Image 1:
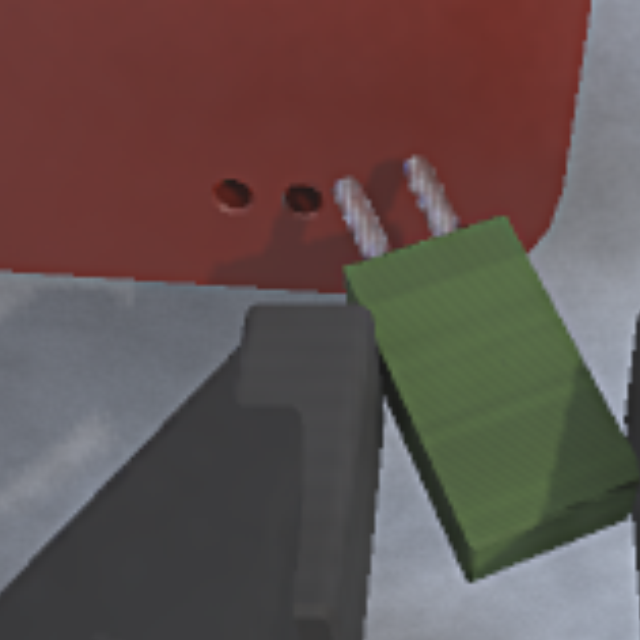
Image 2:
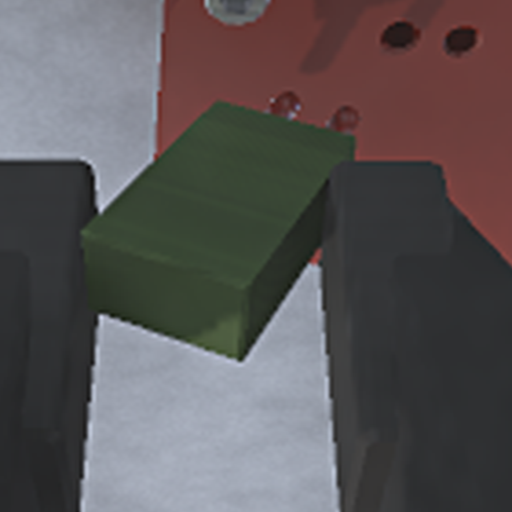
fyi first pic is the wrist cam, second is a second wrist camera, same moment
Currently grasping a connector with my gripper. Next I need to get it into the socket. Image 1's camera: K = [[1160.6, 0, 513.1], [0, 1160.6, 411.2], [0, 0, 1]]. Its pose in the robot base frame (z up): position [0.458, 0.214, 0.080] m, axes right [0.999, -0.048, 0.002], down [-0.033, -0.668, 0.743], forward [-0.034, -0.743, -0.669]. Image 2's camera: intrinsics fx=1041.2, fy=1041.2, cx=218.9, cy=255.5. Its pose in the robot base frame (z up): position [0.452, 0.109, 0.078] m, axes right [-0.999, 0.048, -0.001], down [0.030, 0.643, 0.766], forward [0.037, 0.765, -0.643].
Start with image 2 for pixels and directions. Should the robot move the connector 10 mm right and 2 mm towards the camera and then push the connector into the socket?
Not yet. Tilt the connector's rear end 20.0° right and 20.9° away from the camera, pivoting on its tip. Turn it 4.7° clockwise, as seen from its rear end. Then make that move, and slide it straight in.

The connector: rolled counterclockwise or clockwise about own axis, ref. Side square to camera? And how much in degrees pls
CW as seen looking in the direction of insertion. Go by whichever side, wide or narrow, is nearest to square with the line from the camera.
Counterclockwise, 28.7°

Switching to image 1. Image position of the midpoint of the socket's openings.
(267, 199)

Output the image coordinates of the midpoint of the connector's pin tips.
(380, 176)

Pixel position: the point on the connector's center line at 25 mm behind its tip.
(531, 483)

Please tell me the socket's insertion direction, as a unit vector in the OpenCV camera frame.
[0.00, -0.74, 0.67]

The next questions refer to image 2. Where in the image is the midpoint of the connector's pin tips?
(318, 109)

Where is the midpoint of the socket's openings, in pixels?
(431, 39)

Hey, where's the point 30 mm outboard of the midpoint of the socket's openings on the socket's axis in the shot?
(494, 346)

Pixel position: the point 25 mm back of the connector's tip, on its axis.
(185, 269)

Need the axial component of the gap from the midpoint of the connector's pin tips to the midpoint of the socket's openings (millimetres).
3 mm

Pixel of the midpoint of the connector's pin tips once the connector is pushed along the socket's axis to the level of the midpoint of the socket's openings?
(315, 82)

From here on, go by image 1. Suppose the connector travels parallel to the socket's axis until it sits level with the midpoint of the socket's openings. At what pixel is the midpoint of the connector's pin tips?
(384, 148)
